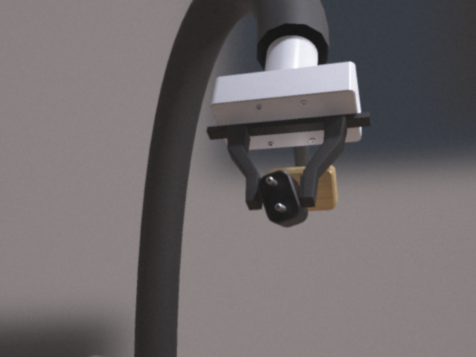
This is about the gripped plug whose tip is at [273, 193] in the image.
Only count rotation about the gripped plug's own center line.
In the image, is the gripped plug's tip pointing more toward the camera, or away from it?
toward
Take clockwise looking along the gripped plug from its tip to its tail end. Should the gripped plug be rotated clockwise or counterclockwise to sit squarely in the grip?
clockwise
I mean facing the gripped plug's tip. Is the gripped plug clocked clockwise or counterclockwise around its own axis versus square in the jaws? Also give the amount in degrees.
17° counterclockwise
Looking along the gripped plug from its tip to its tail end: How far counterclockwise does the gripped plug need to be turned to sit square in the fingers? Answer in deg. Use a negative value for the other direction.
-17
